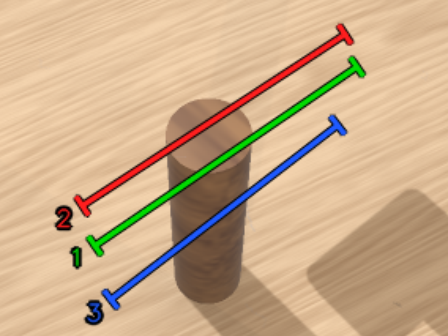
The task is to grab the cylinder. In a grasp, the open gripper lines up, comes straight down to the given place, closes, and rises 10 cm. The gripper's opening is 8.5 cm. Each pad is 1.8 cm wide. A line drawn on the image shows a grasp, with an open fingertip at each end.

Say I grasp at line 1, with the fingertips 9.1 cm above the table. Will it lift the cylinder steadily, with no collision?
No
